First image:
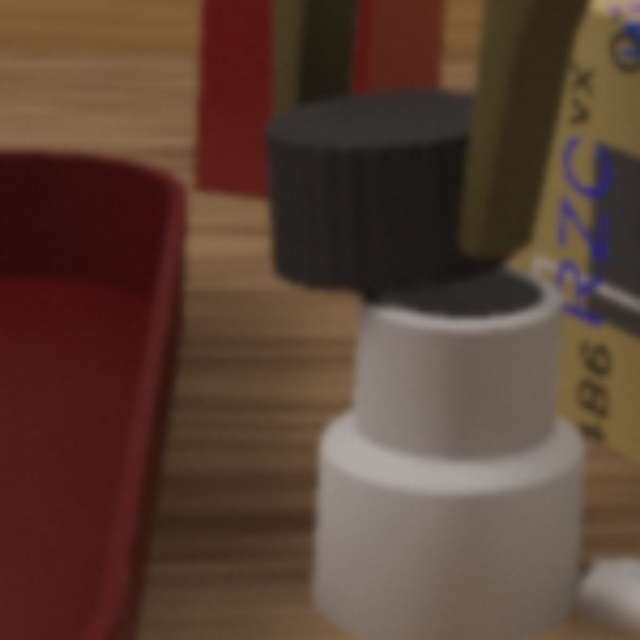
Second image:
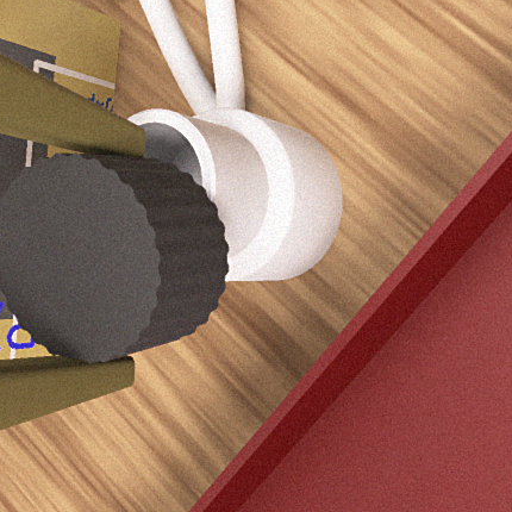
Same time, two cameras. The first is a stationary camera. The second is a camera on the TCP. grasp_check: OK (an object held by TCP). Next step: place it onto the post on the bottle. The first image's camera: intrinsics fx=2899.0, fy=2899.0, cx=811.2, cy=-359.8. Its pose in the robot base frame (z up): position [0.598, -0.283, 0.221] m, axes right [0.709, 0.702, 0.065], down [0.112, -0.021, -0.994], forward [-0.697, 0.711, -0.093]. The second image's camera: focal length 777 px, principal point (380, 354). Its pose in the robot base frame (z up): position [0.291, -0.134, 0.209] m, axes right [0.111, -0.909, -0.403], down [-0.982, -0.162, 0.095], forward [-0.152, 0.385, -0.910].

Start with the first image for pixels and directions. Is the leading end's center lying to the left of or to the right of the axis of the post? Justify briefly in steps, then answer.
Leading end at (396, 257), post at (462, 292)
Gap along the axis ≈ 2.0 mm
Pushed straight on, it lands at (395, 271)
Its miss has a component of 68.1 px to the left
Scale that way ≈ 7.25 px/mm
Offset = 68.1 / 7.25 = 9.4 mm
Answer: left
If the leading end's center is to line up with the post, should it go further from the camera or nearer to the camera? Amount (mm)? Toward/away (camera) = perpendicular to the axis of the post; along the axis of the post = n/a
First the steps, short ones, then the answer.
The first image: leading end at (396, 257), post at (462, 292)
The second image: leading end at (149, 252), post at (152, 184)
Let g be the gap along the axis, d the offset away from the first image's camera, and s the offset to the right in the first image
s ≈ -9.4 mm
In the first image it looks 4.5 mm out along the axis: 0.95 g + 0.31 d = 4.5
In the second image it looks 12.2 mm across the axis (down is positive): 0.81 d - 0.59 s = 12.2
Solving: g = 2.1 mm, d = 8.2 mm
Answer: nearer, 8.2 mm
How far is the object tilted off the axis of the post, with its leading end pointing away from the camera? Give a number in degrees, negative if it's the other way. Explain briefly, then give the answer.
If it were straight, the object would be seen about 72° from end-on
It's seen about 74° from end-on
Its tail end leans 74 - 72 = 2° further from the camera, so its leading end points nearer to the camera
Answer: -2
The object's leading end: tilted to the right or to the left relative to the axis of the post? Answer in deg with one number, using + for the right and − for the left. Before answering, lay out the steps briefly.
Leading end at (396, 257)
10 mm back along its center line: (392, 187)
If it were straight, that would be at (399, 188)
The difference has a component of 7.5 px to the left
At about 7.22 px/mm, that's 7.5 / 7.22 = 1.0 mm
Its tail end leans asin(1.0 / 10) = 6° that way, so its leading end points to the right
Answer: 6
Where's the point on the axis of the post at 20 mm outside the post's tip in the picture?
(470, 150)
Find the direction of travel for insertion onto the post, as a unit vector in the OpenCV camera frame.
[-0.07, 0.99, 0.09]
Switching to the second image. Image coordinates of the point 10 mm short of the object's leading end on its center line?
(113, 256)
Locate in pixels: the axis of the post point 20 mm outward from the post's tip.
(70, 172)
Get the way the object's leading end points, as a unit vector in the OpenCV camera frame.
[0.36, -0.19, 0.91]
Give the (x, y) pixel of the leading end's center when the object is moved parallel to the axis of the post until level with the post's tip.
(157, 252)
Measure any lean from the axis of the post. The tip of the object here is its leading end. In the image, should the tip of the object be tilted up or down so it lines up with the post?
down
